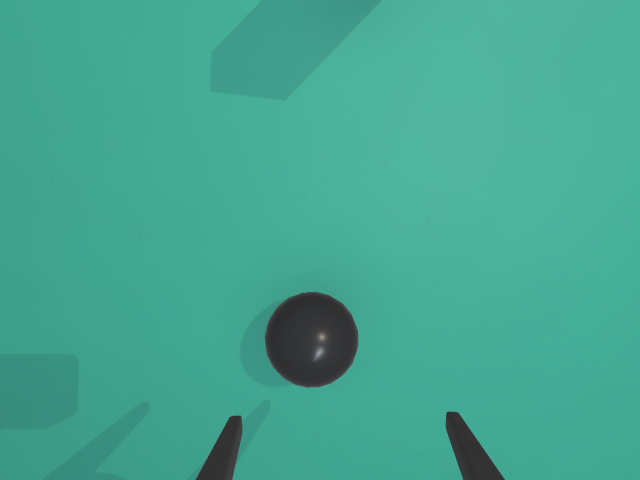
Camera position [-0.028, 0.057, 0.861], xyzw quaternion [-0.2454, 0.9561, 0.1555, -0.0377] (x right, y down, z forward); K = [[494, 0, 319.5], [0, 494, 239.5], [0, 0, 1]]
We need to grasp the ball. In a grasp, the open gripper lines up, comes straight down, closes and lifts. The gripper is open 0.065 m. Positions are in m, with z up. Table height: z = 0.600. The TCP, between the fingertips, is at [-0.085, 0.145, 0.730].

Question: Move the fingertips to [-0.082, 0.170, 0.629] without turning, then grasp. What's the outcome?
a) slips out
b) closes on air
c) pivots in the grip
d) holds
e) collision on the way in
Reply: d

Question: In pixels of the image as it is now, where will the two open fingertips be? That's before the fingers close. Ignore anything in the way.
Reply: [247, 326] and [370, 324]

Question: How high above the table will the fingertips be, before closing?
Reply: 0.029 m

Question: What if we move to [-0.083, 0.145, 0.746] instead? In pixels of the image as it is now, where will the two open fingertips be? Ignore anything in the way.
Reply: [228, 456] and [453, 452]

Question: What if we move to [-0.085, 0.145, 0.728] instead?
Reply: [243, 417] and [445, 414]

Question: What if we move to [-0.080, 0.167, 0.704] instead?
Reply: [216, 413] and [387, 410]

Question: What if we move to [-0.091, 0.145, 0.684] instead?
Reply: [273, 353] and [432, 350]
